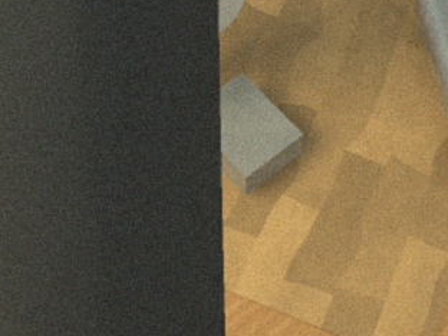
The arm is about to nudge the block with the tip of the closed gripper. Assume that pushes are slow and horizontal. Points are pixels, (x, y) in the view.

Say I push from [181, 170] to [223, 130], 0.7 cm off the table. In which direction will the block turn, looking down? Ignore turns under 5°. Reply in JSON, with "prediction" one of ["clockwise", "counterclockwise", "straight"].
{"prediction": "clockwise"}
